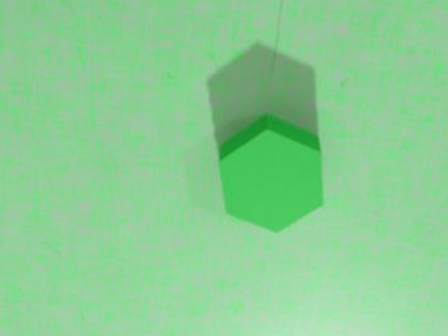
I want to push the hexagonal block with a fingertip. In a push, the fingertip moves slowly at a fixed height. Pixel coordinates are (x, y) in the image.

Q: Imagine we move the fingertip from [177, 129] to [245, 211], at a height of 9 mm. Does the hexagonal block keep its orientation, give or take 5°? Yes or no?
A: No
